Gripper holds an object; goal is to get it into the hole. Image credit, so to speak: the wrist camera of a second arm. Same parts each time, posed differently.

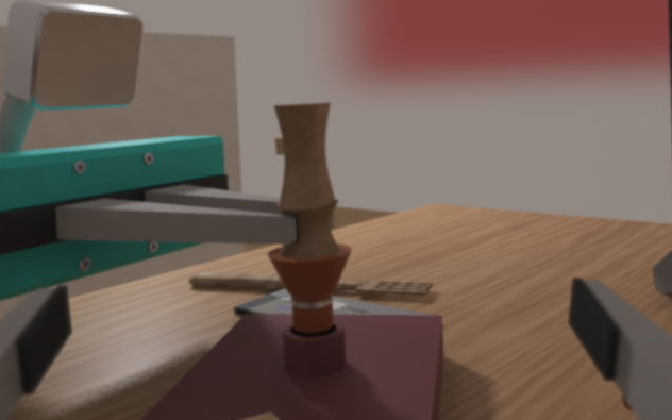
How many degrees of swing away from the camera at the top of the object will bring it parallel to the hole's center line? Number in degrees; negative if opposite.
0

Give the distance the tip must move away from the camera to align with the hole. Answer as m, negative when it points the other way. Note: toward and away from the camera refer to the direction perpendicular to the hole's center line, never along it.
0.000

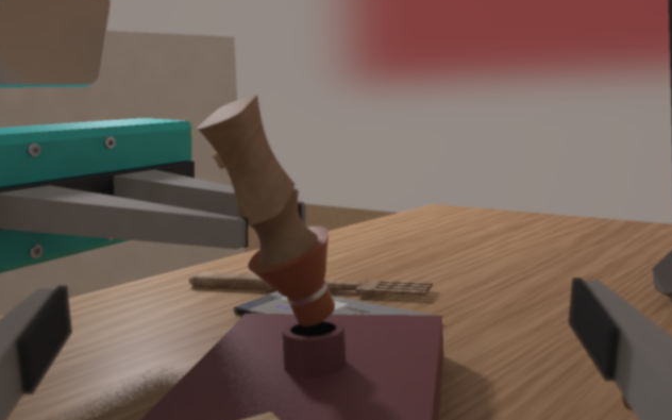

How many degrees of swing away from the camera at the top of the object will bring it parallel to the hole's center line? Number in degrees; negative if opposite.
+10

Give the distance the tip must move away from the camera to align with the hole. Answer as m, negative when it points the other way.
+0.001

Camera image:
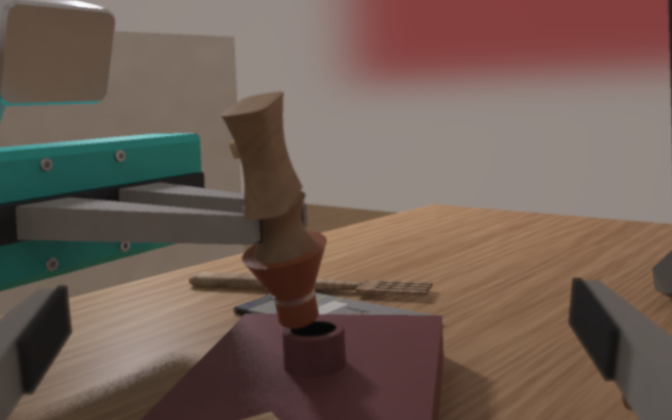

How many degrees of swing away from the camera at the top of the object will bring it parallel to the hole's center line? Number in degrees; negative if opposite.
+10
